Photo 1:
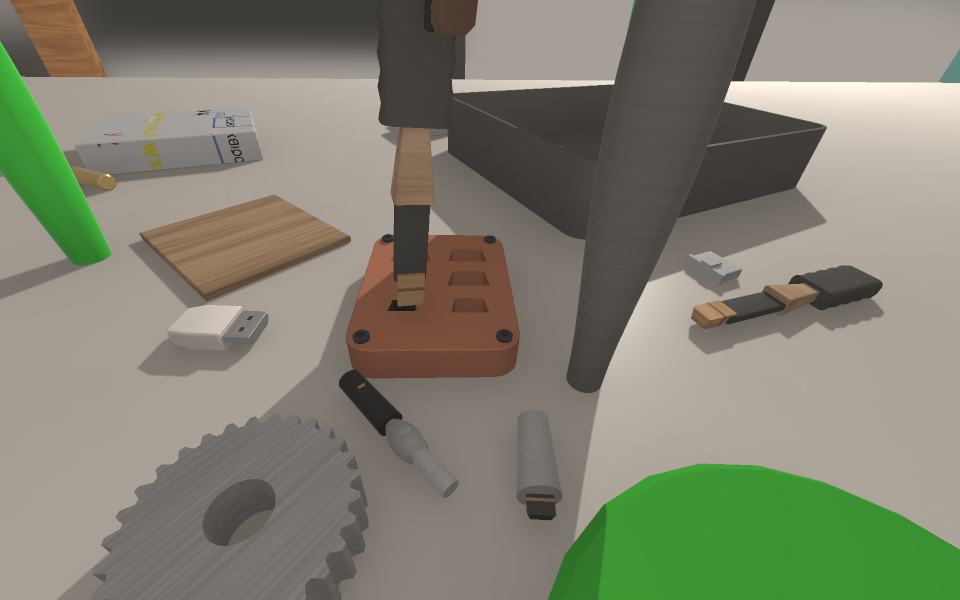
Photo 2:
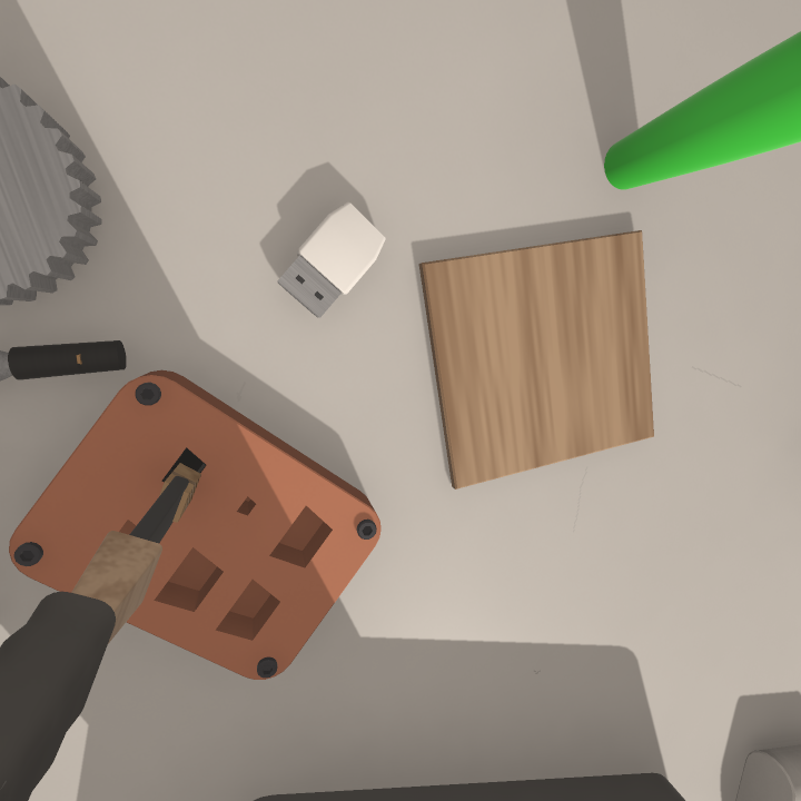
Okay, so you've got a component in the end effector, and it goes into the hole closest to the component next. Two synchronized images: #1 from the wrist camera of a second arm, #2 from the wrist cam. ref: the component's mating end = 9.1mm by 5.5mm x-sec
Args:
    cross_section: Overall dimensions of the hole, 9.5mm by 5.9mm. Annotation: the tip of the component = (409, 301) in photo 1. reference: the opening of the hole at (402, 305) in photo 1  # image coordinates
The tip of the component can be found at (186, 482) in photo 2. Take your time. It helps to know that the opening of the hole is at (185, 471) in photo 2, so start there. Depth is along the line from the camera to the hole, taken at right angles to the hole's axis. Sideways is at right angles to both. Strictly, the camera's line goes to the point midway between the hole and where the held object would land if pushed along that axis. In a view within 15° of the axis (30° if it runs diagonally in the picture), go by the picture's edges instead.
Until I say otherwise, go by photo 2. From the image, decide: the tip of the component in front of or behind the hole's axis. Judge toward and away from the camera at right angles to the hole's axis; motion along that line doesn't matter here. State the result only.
behind

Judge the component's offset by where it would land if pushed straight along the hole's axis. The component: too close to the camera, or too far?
Too far

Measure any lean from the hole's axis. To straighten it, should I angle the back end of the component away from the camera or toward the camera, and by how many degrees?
Toward the camera, 5 degrees

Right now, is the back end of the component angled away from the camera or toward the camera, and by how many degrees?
Away from the camera, 5 degrees

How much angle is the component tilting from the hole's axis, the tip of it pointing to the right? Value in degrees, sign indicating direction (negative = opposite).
+4

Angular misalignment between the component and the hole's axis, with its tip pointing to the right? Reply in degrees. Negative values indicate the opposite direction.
+4

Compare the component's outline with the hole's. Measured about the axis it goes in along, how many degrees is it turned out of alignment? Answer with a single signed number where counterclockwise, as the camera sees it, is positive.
+15 degrees

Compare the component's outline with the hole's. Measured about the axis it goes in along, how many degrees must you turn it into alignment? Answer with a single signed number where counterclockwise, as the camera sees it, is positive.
-15 degrees

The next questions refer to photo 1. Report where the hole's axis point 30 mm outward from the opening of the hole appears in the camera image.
(395, 227)

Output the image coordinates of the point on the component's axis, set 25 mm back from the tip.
(411, 240)

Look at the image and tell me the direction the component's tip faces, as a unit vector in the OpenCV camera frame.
[-0.14, 0.76, 0.63]

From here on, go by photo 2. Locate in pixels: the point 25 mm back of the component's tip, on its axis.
(153, 528)

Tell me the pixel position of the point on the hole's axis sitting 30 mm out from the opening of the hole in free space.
(160, 518)

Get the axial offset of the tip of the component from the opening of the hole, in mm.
1

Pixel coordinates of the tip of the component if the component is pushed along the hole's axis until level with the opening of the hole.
(186, 481)

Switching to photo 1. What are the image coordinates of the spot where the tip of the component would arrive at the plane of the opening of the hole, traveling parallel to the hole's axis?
(409, 302)

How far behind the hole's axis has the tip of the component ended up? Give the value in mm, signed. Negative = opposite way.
+1

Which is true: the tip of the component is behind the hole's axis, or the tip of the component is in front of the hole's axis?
behind
